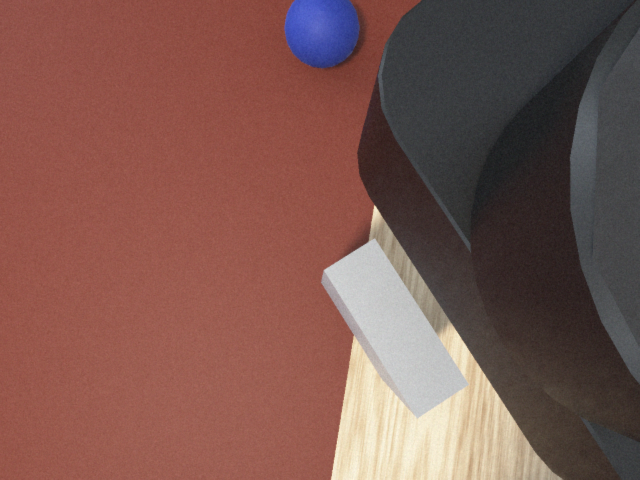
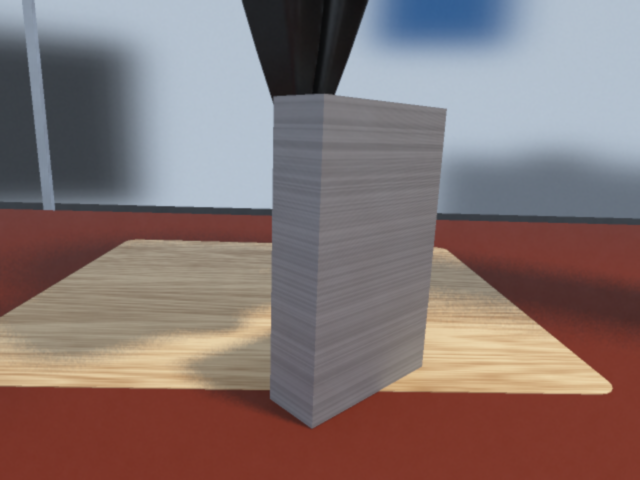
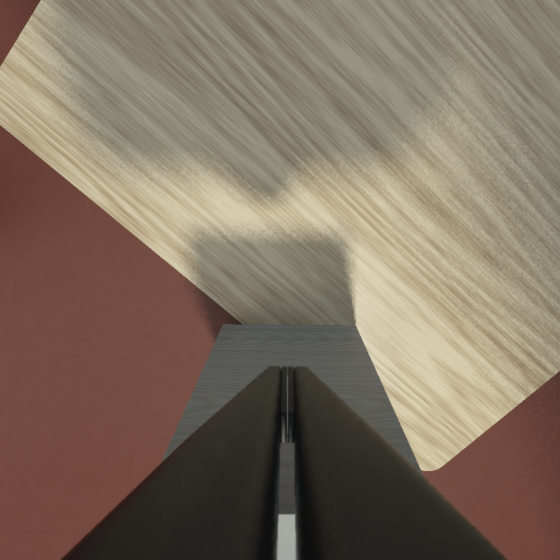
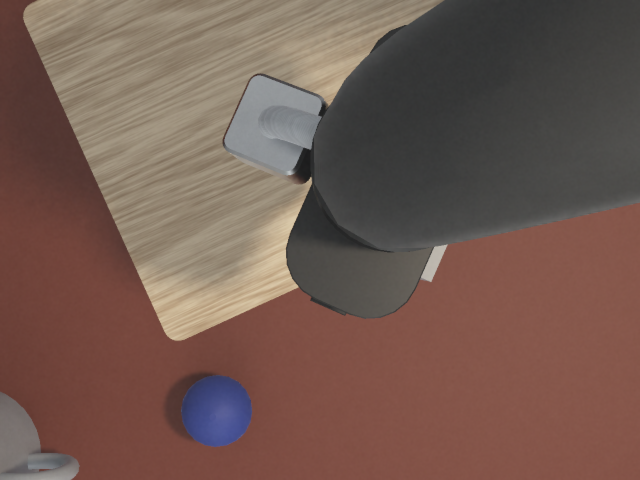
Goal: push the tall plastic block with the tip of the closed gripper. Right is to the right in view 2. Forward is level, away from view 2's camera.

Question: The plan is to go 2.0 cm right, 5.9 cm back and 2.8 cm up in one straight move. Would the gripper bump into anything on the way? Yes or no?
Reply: Yes
